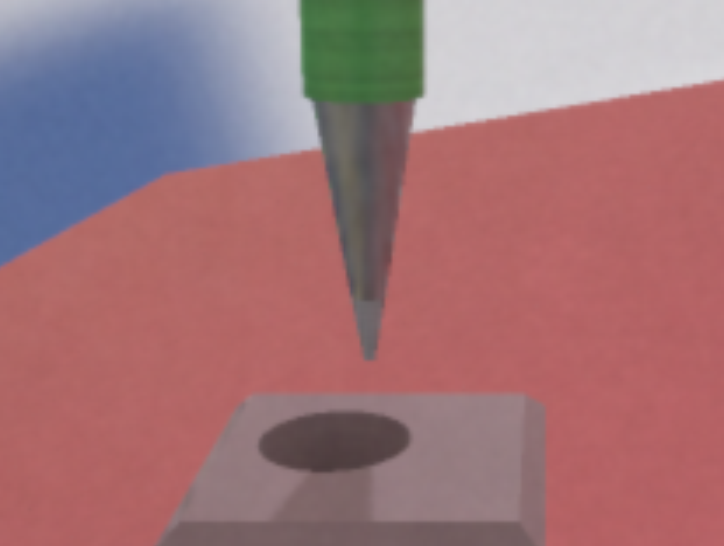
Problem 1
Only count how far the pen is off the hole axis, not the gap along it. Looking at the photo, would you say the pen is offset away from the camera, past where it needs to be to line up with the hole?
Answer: Yes

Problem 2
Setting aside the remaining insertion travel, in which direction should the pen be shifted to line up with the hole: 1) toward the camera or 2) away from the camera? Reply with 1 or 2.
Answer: 1

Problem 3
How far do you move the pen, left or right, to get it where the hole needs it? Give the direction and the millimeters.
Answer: 3 mm left

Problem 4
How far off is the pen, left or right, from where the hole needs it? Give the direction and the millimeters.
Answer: 3 mm right

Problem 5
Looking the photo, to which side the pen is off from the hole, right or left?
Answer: Right
